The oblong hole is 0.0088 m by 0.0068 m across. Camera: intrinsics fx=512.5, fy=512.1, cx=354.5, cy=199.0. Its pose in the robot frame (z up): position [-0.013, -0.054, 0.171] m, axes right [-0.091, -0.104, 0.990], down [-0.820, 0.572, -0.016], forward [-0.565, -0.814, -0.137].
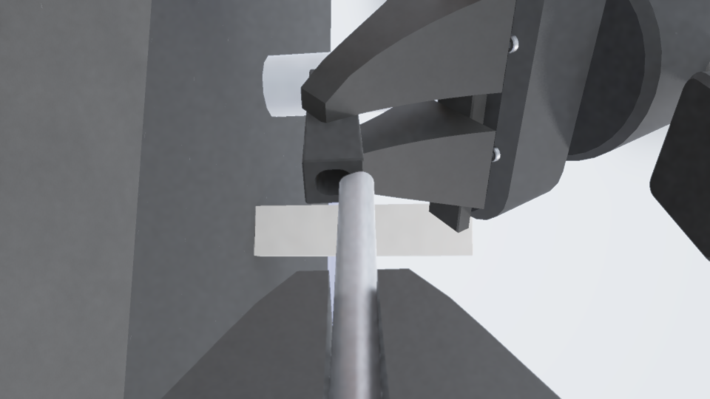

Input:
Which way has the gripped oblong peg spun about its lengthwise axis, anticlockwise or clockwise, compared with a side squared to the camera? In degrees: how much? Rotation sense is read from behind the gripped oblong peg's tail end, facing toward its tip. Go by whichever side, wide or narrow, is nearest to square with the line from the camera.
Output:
22 deg anticlockwise
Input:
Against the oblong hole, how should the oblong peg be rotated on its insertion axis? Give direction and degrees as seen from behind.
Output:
Clockwise 21°
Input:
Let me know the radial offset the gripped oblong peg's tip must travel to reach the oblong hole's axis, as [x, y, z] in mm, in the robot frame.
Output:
[0.2, 0.7, -4.9]
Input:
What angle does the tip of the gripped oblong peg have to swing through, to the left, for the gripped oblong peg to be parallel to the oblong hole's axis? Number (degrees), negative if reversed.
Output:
3
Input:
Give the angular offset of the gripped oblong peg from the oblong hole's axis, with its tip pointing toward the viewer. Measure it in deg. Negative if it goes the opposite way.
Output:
3
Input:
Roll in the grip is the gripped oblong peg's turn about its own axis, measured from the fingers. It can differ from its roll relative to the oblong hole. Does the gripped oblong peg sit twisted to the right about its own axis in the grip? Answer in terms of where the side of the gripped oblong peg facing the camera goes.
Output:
No
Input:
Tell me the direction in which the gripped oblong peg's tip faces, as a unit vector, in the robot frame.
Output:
[0.06, -0.99, -0.09]
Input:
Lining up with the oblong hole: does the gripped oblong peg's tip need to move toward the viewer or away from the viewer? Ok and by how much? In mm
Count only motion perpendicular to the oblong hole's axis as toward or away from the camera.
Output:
0.1 mm away
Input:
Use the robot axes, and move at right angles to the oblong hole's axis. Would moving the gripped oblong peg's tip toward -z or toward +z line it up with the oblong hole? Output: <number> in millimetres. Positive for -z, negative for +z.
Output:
4.9
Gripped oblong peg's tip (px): (356, 183)
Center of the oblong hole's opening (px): (334, 182)
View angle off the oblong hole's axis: 32 deg
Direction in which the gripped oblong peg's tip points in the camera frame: [0.01, -0.61, 0.79]
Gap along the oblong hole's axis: 1.1 mm
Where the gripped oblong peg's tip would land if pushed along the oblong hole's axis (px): (356, 181)
